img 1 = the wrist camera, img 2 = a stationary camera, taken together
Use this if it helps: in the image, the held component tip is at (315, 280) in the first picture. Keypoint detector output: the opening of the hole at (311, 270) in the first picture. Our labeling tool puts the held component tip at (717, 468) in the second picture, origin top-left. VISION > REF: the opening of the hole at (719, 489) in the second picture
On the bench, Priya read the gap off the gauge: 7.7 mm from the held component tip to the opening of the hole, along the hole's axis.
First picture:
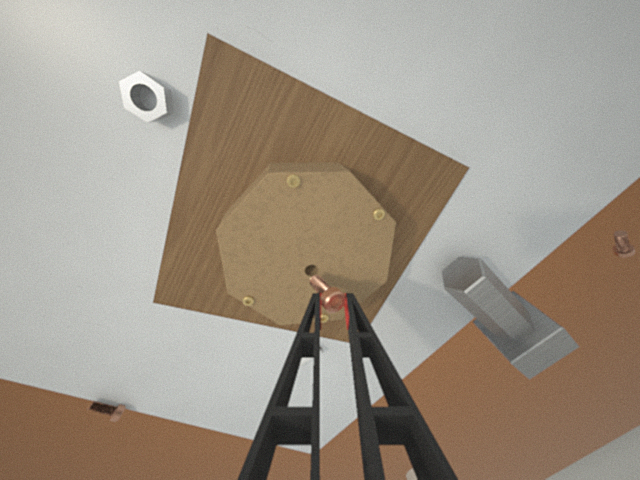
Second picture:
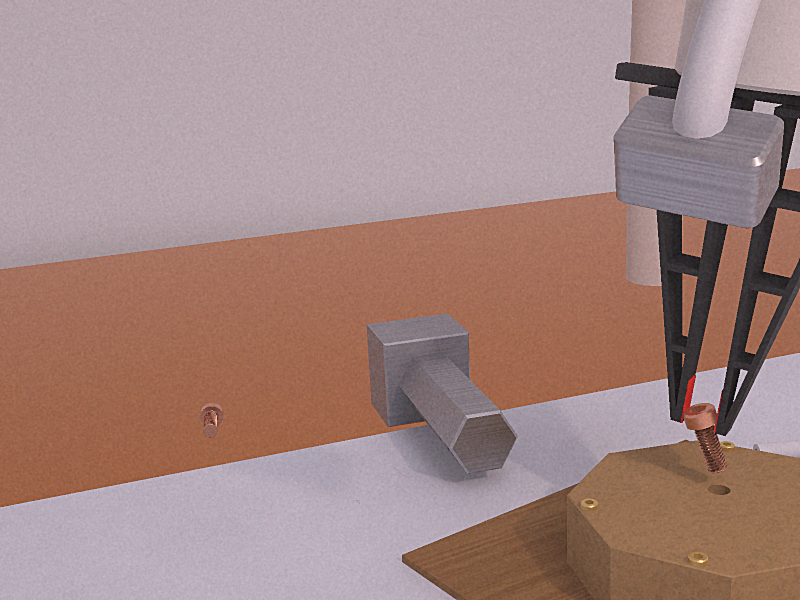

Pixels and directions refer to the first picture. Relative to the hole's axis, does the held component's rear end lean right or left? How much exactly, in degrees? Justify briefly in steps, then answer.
Leading end at (315, 280)
20 mm back along its center line: (331, 297)
If it were straight, that would be at (320, 302)
The difference has a component of 11.8 px right
At about 1.91 px/mm, that's 11.8 / 1.91 = 6.2 mm
Its rear end leans asin(6.2 / 20) = 18° that way, so its leading end points left
Answer: 18 degrees right
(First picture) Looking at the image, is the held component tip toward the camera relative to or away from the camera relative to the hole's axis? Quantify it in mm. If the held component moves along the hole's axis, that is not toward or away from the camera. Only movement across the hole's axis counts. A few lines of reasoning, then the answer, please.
The first picture: leading end at (315, 280), hole at (311, 270)
The second picture: leading end at (717, 468), hole at (719, 489)
Let g be the gap along the axis, d the offset away from the first picture's camera, and s the offset to the right in the first picture
s ≈ 1.1 mm
In the first picture it looks 6.2 mm out along the axis: 0.55 g + 0.83 d - 0.01 s = 6.2
In the second picture it looks 8.0 mm out along the axis: 0.9 g + 0.44 d + 0.04 s = 8.0
Solving: g = 7.7 mm, d = 2.4 mm
Answer: 2.4 mm away
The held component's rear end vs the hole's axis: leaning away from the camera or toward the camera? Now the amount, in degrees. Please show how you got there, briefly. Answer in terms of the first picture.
Leading end at (315, 280)
20 mm back along its center line: (331, 297)
If it were straight, that would be at (320, 302)
The difference has a component of 1.2 px toward the camera
At about 1.49 px/mm, that's 1.2 / 1.49 = 0.8 mm
Its rear end leans asin(0.8 / 20) = 2° that way, so its leading end points away from the camera
Answer: 2 degrees toward
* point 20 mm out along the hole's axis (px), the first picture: (315, 290)
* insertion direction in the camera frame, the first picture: [-0.14, -0.44, 0.89]
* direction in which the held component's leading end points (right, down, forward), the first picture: [-0.43, -0.32, 0.85]
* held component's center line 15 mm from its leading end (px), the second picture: (706, 434)
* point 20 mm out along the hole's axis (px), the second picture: (720, 442)
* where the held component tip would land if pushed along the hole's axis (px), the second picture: (716, 486)
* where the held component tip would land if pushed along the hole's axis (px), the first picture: (313, 273)
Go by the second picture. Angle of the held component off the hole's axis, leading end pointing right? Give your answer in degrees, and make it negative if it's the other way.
18
